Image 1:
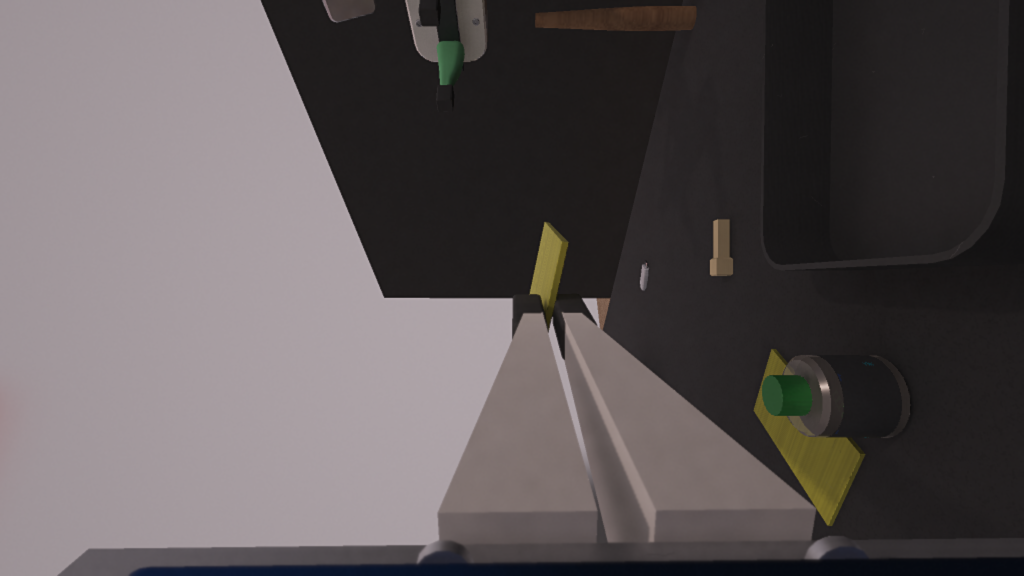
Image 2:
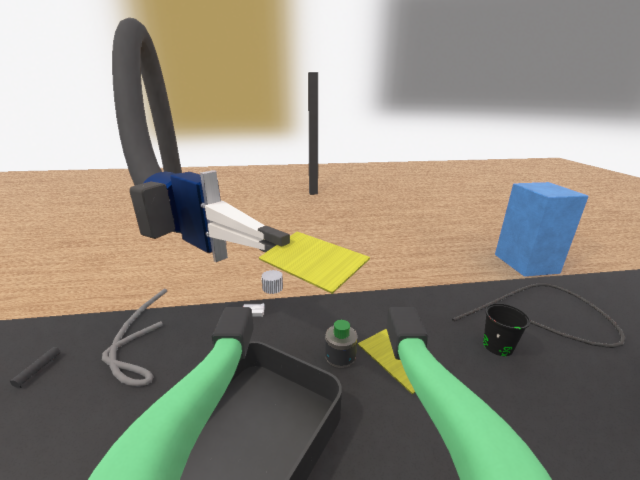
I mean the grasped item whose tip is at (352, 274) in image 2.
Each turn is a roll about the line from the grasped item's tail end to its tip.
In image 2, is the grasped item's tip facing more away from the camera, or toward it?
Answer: toward

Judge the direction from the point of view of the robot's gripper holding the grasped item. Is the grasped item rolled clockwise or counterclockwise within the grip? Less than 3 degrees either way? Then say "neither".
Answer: clockwise

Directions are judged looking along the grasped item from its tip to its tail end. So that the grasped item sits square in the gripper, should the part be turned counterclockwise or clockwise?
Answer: clockwise
